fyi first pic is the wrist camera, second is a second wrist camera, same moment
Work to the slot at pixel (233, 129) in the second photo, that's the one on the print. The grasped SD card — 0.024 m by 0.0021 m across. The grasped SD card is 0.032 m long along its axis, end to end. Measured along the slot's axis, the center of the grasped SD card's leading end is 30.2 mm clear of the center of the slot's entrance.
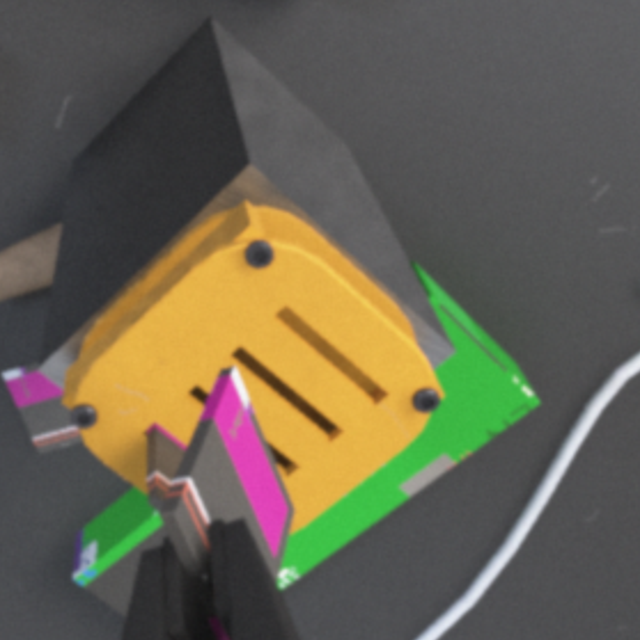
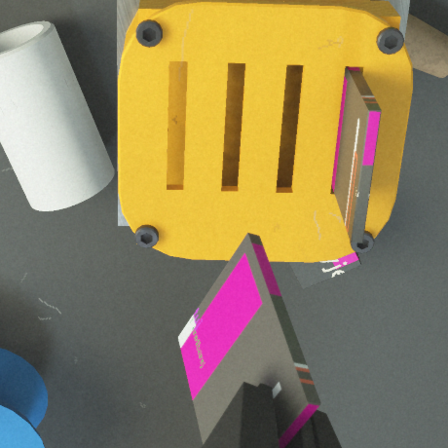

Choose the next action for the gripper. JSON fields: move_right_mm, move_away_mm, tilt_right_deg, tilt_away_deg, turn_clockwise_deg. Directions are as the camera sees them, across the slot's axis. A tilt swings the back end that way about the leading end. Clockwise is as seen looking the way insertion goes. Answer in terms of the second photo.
{"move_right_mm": 5.2, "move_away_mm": -13.8, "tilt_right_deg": -9, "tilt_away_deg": -14, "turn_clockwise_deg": -24}
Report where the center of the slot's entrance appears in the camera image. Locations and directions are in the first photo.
(286, 395)
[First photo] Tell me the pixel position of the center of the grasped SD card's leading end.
(259, 440)
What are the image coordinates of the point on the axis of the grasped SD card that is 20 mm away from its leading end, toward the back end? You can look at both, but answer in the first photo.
(229, 531)
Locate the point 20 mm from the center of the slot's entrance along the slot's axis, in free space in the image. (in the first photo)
(302, 467)
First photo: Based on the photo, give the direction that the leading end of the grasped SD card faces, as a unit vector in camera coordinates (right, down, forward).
[0.28, -0.44, 0.85]
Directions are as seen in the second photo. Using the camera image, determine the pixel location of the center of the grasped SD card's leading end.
(216, 287)
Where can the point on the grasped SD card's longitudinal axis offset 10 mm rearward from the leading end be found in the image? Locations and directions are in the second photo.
(230, 334)
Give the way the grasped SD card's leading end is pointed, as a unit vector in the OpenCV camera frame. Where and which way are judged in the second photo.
[-0.19, -0.63, 0.76]
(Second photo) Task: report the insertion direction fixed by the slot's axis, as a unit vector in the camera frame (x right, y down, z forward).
[-0.01, -0.45, 0.89]
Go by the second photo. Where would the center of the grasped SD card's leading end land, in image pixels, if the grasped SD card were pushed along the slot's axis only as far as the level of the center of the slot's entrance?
(211, 199)
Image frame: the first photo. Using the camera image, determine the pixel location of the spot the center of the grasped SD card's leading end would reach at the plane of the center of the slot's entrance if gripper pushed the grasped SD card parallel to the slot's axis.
(240, 332)
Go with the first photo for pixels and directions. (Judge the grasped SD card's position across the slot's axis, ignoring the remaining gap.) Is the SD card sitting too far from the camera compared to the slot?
No
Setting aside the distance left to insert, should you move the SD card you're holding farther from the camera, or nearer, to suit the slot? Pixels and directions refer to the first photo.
Farther
